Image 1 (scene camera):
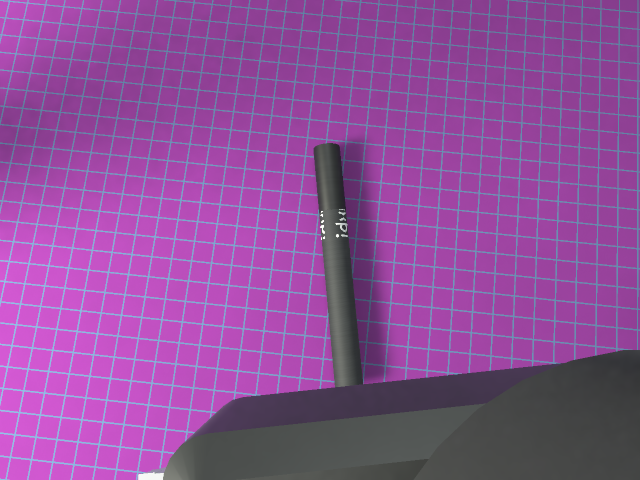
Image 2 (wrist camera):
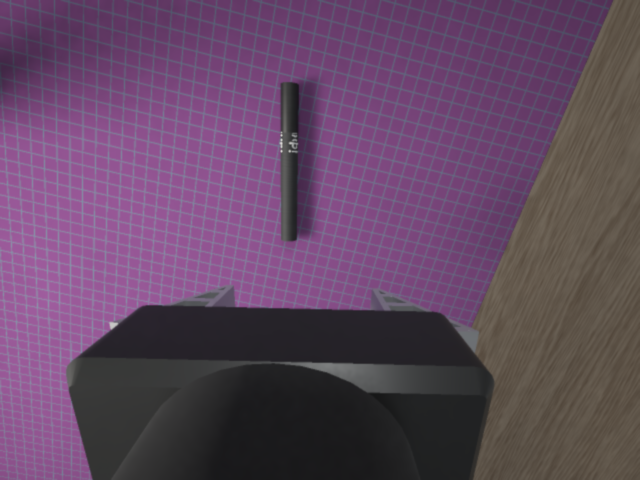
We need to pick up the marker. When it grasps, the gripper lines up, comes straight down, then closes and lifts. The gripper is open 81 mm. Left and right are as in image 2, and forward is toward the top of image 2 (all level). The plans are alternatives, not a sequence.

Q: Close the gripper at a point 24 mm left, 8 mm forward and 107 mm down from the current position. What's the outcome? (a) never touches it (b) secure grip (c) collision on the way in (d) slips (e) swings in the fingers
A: a

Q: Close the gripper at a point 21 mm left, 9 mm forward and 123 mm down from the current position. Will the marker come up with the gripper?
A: Yes

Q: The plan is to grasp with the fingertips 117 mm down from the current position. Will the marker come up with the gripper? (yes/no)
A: no

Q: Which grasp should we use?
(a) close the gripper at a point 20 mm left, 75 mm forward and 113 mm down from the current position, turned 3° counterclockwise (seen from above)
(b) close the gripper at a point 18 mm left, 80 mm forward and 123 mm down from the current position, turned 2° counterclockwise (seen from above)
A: (b)

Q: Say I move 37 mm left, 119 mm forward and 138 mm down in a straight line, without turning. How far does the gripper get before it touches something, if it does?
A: About 174 mm

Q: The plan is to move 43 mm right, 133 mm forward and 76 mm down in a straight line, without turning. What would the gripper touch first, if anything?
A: Nothing
